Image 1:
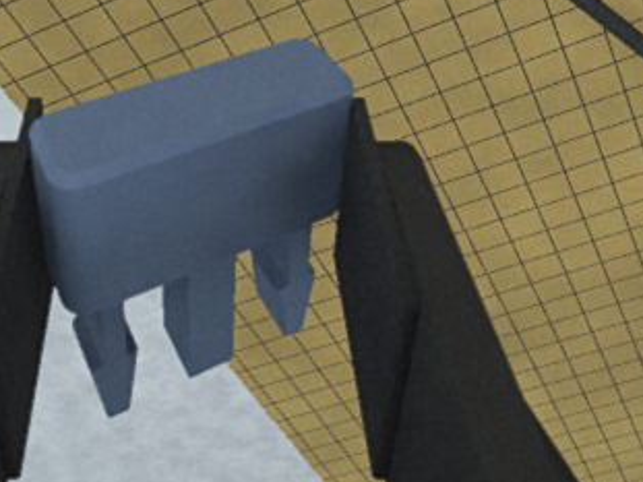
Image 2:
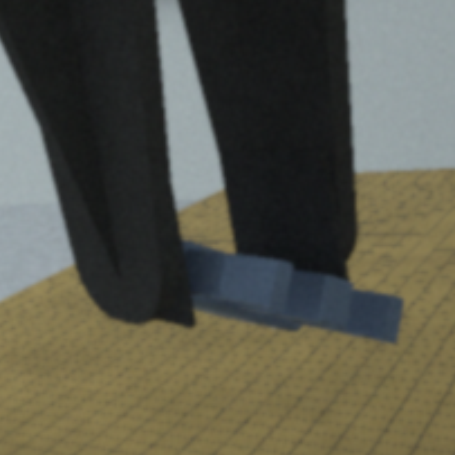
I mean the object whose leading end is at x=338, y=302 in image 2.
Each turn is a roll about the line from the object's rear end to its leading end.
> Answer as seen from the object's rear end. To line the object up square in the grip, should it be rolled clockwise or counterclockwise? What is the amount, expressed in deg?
26° clockwise
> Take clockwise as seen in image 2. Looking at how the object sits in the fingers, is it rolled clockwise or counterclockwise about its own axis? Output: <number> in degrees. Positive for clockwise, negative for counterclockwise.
26
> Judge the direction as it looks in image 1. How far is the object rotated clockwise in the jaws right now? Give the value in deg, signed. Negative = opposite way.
-26
